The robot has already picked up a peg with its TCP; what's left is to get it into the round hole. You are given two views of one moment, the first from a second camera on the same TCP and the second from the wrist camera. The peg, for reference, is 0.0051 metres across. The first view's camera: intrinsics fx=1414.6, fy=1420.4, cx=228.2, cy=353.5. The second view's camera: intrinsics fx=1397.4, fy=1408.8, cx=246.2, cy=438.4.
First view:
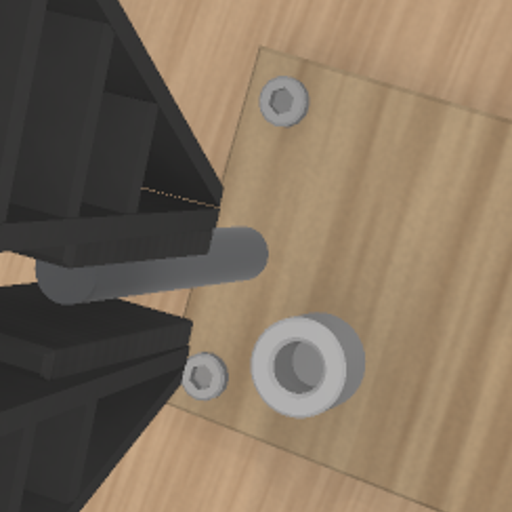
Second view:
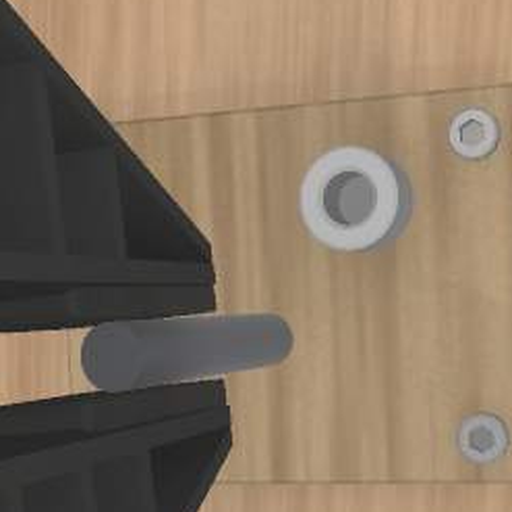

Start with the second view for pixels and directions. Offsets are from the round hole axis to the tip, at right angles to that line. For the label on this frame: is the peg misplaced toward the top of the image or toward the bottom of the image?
Bottom

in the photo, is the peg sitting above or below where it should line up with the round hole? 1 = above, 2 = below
2

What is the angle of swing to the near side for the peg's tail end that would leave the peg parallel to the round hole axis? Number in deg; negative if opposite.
0

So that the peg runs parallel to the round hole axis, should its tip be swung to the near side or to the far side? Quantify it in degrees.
0 degrees

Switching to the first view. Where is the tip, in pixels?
(243, 253)

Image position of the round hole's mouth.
(296, 368)

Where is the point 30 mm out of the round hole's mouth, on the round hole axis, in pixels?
(194, 401)

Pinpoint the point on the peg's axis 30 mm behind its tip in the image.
(97, 266)

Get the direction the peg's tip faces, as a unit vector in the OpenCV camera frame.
[0.37, -0.10, 0.92]

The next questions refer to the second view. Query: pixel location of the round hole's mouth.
(347, 197)

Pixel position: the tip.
(267, 339)

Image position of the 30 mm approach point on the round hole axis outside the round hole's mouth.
(261, 178)

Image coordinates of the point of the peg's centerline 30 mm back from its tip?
(139, 353)

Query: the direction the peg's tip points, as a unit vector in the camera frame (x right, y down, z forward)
[0.33, -0.10, 0.94]

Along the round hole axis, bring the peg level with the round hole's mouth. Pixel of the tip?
(349, 330)

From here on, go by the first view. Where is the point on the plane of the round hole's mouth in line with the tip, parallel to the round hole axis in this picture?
(337, 245)
